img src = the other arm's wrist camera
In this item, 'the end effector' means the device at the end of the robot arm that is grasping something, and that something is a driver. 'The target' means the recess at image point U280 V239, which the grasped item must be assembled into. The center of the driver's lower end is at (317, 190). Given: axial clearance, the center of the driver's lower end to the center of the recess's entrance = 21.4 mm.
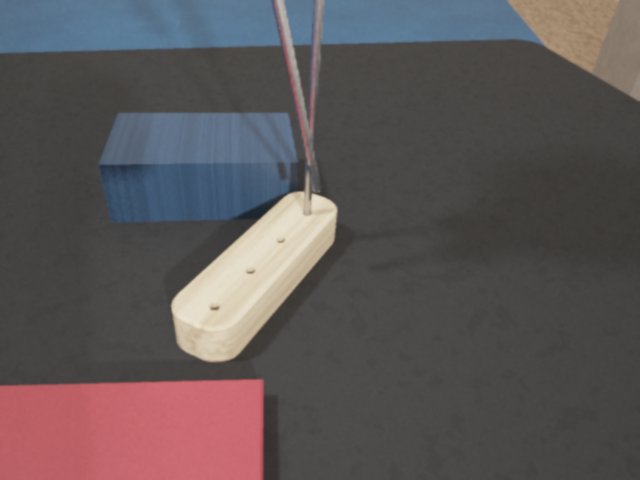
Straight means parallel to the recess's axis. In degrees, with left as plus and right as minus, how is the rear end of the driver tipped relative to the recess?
+13°
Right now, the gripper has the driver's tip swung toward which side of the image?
Right
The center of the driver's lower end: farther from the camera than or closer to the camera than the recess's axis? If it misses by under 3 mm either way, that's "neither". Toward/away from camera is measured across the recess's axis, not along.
neither
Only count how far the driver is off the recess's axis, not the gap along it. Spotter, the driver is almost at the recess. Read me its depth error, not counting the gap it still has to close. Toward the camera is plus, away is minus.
+1 mm
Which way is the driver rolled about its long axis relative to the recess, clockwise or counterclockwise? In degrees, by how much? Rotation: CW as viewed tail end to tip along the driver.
Hard to tell from this view: somewhere between 31° clockwise and 12° counterclockwise. A closer look or another angle would help.
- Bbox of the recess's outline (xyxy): [275, 237, 285, 242]
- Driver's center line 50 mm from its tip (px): (283, 28)
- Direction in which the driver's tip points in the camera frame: [0.18, 0.77, 0.62]
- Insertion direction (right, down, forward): [-0.05, 0.78, 0.62]
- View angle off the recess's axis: 53°
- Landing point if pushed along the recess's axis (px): (313, 243)
